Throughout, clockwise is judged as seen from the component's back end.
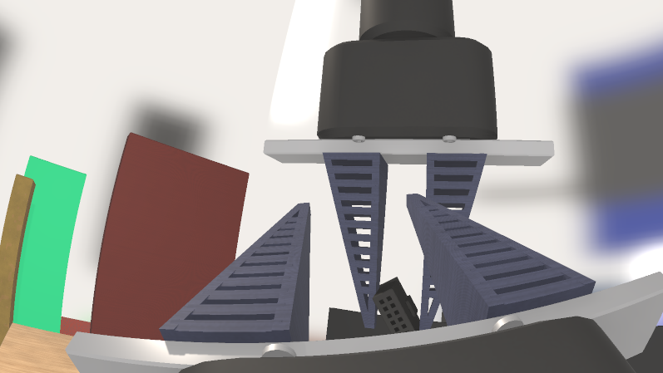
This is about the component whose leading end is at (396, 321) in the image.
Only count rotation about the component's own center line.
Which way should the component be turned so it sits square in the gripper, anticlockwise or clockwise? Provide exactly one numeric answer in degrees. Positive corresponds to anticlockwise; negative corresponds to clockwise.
+30
